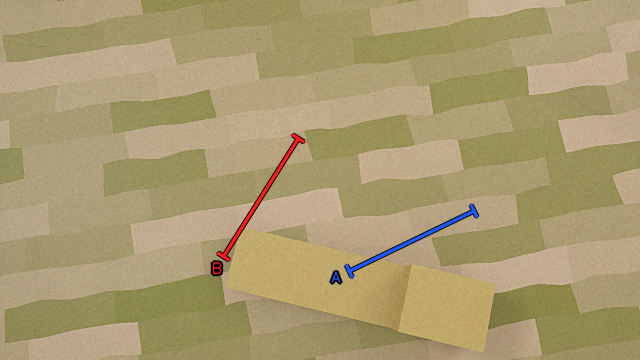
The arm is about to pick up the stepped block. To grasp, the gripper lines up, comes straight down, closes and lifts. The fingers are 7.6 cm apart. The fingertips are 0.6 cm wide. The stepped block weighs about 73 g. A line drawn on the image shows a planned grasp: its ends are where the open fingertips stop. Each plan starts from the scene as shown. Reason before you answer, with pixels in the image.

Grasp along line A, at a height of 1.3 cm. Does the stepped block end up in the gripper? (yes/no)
Open fingertips: (349, 271) and (474, 210)
Way in: clear.
Between the pads: nothing. They close 0.3 cm short of it.
Answer: no

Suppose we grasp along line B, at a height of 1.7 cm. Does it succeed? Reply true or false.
Open fingertips: (223, 256) and (298, 138)
Way in: clear.
Between the pads: nothing. They close 0.7 cm short of it.
Answer: false
